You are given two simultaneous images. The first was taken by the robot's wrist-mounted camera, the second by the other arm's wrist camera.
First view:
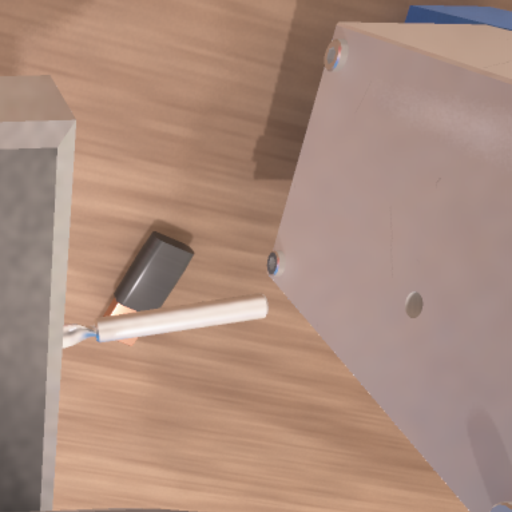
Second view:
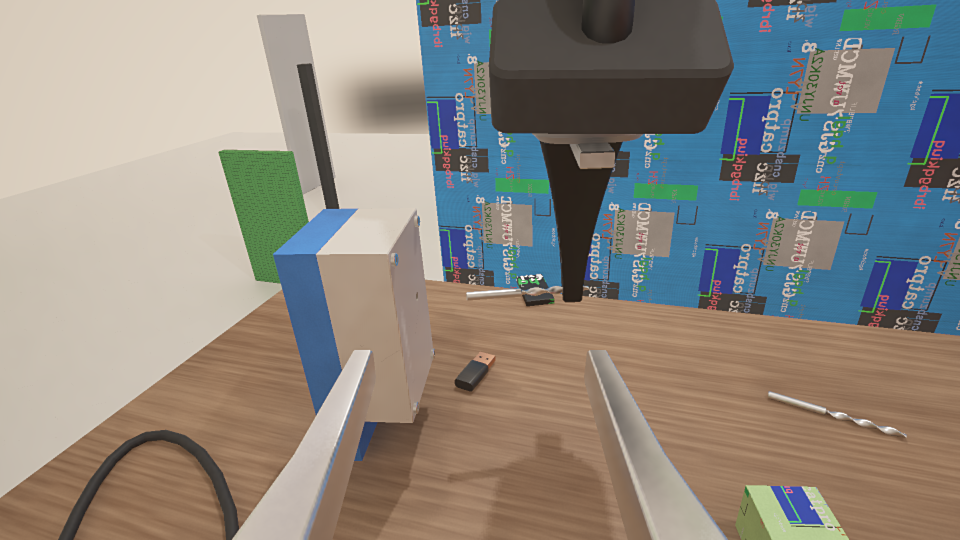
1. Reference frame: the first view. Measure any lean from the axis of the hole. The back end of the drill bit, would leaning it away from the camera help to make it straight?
No

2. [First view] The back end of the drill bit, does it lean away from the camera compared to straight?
Yes

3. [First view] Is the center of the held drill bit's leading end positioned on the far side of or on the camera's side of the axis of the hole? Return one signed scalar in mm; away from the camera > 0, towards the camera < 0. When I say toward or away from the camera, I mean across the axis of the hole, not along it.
0.0

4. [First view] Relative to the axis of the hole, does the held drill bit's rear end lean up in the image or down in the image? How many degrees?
Down, 9°

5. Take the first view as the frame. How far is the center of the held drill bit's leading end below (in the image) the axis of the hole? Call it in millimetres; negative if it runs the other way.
0.0

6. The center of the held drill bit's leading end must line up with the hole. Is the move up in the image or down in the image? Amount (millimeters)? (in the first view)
0.0 mm
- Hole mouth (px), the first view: (413, 305)
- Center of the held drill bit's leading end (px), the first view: (264, 305)
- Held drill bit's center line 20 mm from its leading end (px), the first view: (148, 322)
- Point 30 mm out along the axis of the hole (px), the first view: (245, 305)
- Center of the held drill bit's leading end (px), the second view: (466, 296)
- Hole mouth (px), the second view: (417, 296)
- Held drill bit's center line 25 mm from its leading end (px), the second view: (513, 293)
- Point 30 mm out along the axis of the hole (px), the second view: (472, 296)
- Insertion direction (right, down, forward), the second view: [-0.99, 0.00, 0.12]
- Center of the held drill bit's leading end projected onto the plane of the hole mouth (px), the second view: (417, 296)
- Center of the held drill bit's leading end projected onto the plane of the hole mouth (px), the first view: (413, 305)

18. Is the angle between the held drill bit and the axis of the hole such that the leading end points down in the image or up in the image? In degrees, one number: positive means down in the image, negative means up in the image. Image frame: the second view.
4

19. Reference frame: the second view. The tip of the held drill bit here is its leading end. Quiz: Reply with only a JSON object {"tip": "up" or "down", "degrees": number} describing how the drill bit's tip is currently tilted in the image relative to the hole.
{"tip": "down", "degrees": 4}
